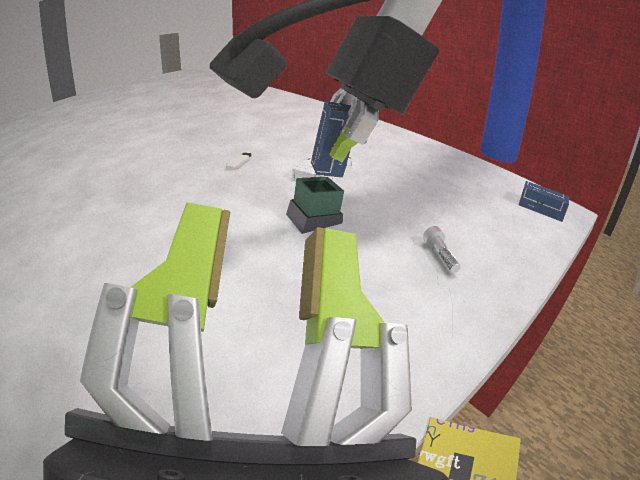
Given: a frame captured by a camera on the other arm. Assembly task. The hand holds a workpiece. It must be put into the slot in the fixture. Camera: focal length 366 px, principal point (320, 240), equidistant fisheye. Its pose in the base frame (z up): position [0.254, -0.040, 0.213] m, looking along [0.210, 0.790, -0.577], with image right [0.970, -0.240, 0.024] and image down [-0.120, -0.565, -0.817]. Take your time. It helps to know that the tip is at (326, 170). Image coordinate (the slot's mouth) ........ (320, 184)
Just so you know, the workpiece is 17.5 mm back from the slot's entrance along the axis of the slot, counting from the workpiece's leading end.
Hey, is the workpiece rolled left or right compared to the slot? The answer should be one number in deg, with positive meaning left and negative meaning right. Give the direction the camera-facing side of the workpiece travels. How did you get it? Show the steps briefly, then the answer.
Across its tip, its midline runs from (313, 168) to (339, 171)
Matched to the slot, that would run from (314, 170) to (338, 169)
So it's rolled about 13° left
=> 13

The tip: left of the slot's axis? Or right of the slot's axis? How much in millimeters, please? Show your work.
Tip at (326, 170), slot at (320, 184)
Gap along the axis ≈ 17.5 mm
Pushed straight in, it lands at (323, 187)
Its miss has a component of 3.9 px right
Scale that way ≈ 1.06 px/mm
Offset = 3.9 / 1.06 = 3.7 mm
=> 3.7 mm right

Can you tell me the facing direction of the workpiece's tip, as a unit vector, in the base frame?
[-0.18, 0.06, -0.98]

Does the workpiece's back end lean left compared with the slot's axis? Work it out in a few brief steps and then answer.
Tip at (326, 170)
50 mm back along its center line: (339, 119)
If it were straight, that would be at (335, 117)
The difference has a component of 4.3 px right
At about 1.16 px/mm, that's 4.3 / 1.16 = 3.7 mm
Its back end leans asin(3.7 / 50) = 4° that way, so its tip points left
=> No

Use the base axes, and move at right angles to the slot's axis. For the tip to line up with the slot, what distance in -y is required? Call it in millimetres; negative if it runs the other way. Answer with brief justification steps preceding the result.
Move right ≈ -3.7 mm, along [0.94, -0.31, -0.12]
Move away from the camera ≈ 6.2 mm, along [0.31, 0.95, -0.07]
y: -3.7 × -0.31 + 6.2 × 0.95 = 7.0 mm
=> -7.0

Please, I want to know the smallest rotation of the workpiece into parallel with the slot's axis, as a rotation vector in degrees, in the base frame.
[-5, -3, 1]

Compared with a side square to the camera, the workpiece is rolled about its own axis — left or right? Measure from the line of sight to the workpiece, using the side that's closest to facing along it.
Right

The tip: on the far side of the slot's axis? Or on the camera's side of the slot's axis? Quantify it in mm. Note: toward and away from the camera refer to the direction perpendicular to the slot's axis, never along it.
Hard to tell from this view: somewhere between 15.0 mm to the camera's side and 4.0 mm to the camera's side. A closer look or another angle would help.

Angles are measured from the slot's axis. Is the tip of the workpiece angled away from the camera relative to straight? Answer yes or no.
yes

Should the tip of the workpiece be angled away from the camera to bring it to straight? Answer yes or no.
no

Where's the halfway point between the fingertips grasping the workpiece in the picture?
(329, 150)

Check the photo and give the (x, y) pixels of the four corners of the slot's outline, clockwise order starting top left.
(302, 179), (325, 178), (338, 189), (313, 190)

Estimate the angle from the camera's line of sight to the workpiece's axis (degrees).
66

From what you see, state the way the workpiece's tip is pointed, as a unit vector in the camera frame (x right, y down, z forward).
[-0.21, 0.79, 0.57]

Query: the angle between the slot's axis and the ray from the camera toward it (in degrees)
67

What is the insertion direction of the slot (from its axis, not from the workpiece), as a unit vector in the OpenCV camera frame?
[-0.15, 0.84, 0.52]
